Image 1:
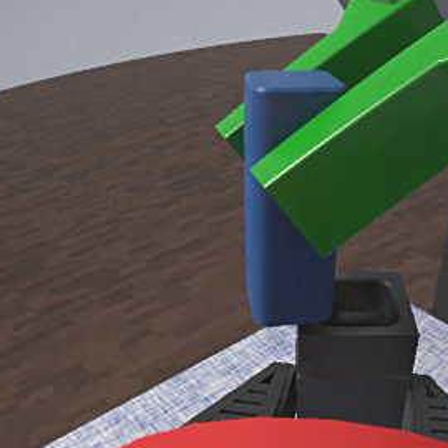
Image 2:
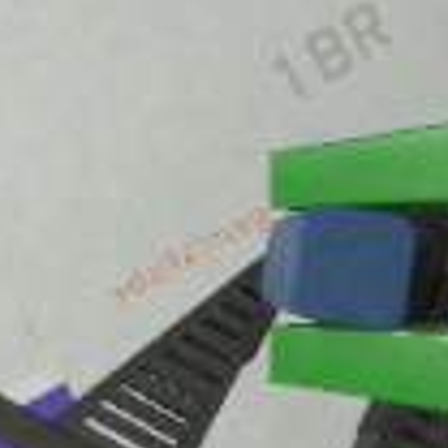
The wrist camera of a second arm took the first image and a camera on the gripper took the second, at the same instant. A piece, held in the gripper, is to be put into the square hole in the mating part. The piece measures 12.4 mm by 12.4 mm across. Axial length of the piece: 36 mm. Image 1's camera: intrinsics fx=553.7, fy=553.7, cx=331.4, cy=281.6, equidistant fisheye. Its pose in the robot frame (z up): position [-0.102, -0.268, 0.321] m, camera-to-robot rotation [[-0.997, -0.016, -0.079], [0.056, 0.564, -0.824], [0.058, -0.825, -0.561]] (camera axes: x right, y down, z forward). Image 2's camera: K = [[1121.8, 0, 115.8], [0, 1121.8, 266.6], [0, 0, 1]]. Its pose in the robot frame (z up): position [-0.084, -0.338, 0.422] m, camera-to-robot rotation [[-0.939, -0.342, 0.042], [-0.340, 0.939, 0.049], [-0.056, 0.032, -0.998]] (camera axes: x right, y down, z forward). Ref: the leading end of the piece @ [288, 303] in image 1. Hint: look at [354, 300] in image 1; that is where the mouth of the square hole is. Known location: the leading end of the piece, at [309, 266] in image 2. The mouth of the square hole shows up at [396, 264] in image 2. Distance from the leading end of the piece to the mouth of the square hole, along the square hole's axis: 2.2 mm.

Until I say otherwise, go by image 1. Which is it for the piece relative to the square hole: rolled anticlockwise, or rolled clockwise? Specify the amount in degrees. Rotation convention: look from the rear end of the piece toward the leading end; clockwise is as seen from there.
Anticlockwise, 11 degrees
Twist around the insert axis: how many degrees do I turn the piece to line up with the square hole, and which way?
11°, clockwise
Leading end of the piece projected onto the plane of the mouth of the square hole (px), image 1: [288, 314]
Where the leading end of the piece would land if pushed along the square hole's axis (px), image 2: [307, 266]
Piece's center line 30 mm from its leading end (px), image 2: [344, 266]
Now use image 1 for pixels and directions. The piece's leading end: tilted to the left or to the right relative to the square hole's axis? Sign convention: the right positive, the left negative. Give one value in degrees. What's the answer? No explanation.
0
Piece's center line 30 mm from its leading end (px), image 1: [292, 121]
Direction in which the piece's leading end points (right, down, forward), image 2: [0.04, 0.00, 1.00]
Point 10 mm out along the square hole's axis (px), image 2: [412, 264]
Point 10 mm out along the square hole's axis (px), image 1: [359, 249]
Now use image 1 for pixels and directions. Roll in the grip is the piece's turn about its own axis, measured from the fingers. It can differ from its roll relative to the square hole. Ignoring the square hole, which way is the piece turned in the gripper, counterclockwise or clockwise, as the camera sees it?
It's turned clockwise in the gripper.
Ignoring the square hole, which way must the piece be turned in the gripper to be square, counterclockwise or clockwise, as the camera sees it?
It must be turned counterclockwise in the gripper.
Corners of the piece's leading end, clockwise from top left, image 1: [248, 287], [314, 281], [331, 320], [258, 328]
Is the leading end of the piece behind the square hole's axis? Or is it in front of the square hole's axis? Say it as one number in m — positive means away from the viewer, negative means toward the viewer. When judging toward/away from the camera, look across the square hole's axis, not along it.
-0.005
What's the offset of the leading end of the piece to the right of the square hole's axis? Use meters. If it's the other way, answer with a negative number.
-0.011
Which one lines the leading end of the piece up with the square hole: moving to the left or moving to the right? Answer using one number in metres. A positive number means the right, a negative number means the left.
0.011
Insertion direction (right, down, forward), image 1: [-0.06, 0.84, 0.53]
